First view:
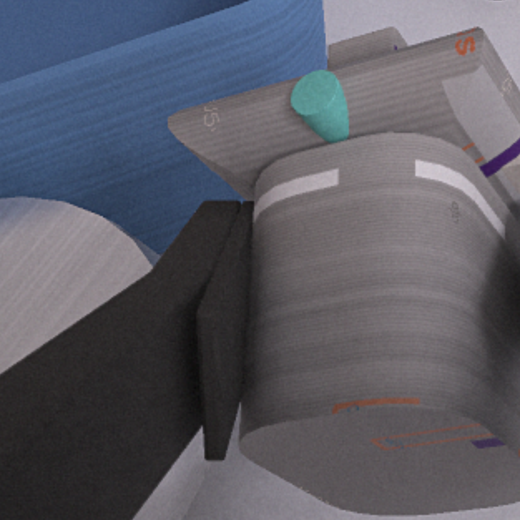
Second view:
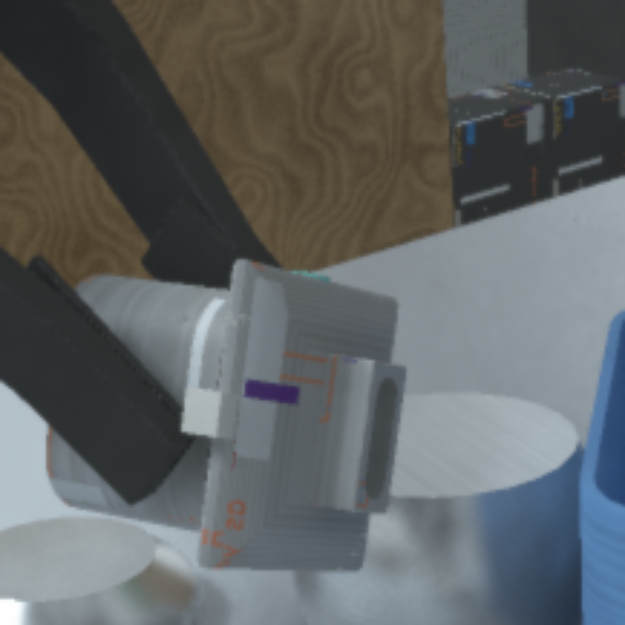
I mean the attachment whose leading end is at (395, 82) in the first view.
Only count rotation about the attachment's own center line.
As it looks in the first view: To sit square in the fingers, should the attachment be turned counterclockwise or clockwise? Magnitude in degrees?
24 degrees clockwise
